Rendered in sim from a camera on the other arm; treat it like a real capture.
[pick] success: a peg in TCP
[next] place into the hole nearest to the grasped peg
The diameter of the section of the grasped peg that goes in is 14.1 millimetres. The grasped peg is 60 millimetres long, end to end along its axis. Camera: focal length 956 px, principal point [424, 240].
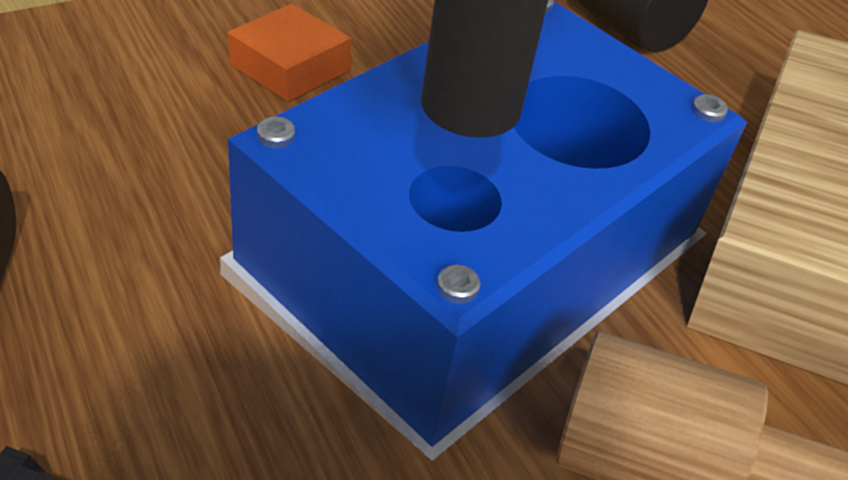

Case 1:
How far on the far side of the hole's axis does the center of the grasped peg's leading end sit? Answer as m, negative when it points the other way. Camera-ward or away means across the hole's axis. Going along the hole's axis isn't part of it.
-0.0018

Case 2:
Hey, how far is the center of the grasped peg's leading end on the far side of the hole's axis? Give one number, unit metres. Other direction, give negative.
-0.0018
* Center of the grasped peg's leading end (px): [471, 104]
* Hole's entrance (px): [455, 197]
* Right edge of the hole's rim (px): [501, 206]
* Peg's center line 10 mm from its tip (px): [482, 44]
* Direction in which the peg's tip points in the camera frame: [-0.11, 0.68, 0.72]
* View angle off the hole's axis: 47°
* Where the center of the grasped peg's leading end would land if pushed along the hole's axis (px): [452, 205]
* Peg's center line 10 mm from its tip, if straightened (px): [482, 44]
